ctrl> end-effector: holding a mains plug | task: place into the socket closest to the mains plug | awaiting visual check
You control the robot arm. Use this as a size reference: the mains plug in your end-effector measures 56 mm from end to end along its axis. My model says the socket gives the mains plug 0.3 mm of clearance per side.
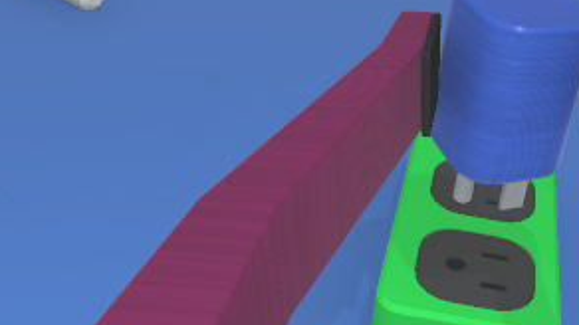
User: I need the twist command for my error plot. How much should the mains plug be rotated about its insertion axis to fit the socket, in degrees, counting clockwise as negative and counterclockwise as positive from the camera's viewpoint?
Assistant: -30°
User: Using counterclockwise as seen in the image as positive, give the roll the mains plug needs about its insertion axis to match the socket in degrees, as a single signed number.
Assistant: -30
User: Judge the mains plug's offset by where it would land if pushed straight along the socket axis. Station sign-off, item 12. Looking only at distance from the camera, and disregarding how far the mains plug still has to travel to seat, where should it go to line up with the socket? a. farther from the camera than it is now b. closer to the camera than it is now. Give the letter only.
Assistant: a
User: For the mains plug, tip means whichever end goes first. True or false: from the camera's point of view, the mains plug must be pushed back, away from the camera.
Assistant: True
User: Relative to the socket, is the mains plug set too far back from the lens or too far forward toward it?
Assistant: Too far forward toward the lens, 4 mm.
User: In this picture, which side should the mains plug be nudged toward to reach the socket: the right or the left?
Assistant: It should be nudged toward the right.
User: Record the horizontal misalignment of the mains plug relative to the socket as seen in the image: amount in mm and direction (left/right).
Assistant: 3 mm left
